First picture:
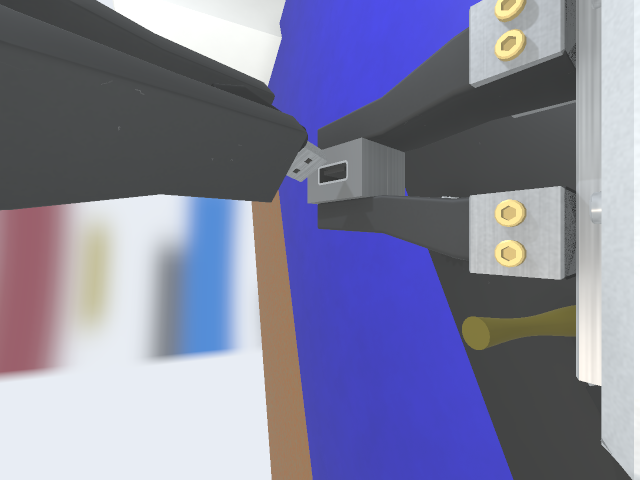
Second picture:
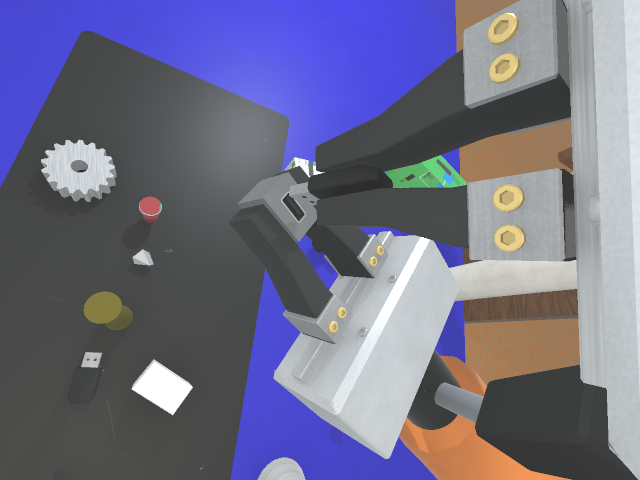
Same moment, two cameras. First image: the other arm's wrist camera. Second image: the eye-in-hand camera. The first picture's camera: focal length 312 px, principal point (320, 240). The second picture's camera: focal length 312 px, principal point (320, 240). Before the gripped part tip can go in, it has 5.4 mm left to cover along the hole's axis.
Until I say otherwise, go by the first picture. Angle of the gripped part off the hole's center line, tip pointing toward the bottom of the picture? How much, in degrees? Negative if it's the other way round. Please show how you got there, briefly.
Tip at (312, 167)
10 mm back along its center line: (290, 155)
If it were straight, that would be at (287, 161)
The difference has a component of 7.1 px toward the top of the picture
At about 3.38 px/mm, that's 7.1 / 3.38 = 2.1 mm
Its back end leans asin(2.1 / 10) = 12° that way, so its tip points toward the bottom of the picture
=> +12
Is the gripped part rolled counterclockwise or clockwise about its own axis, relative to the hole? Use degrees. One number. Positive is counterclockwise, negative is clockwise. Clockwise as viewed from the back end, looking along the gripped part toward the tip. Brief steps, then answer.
Across its tip, its midline runs from (299, 177) to (325, 156)
Matched to the hole, that would run from (299, 169) to (326, 164)
So it's rolled about 29° counterclockwise
=> +29
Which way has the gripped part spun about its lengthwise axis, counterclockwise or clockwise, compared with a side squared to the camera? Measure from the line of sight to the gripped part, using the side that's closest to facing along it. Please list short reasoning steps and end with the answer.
Across its tip, its midline runs from (299, 177) to (325, 156)
Square to the camera, that would run from (303, 183) to (321, 150)
So it's rolled about 32° clockwise
=> Clockwise
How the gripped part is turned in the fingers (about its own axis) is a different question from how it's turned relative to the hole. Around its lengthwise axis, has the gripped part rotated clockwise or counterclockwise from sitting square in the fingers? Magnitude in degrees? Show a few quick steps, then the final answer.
Across its tip, its midline runs from (299, 177) to (325, 156)
Square in the fingers, that would run from (301, 180) to (323, 152)
So it's rolled about 16° clockwise
=> Clockwise, 16°
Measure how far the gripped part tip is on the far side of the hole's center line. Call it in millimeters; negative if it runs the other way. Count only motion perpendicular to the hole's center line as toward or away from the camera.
+4.2
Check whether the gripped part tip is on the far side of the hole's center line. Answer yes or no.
Yes
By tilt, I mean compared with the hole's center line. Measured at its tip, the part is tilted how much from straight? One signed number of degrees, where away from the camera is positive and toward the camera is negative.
+4°
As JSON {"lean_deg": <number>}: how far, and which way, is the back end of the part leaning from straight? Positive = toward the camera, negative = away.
{"lean_deg": 4}
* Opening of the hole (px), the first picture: (332, 173)
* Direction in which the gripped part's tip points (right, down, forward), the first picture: [0.63, 0.18, 0.75]
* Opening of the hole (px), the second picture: (293, 207)
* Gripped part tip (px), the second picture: (298, 196)
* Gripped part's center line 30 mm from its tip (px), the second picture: (361, 184)
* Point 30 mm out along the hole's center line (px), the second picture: (342, 199)
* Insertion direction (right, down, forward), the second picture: [-0.65, 0.01, 0.76]
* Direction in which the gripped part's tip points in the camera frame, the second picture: [-0.80, 0.06, 0.60]
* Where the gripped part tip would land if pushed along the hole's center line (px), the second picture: (291, 197)
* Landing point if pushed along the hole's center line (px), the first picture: (324, 169)
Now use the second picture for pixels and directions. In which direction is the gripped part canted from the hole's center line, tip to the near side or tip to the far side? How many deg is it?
Near side, 13°
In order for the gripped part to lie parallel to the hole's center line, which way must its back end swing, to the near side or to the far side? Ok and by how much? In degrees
Near side, 13°
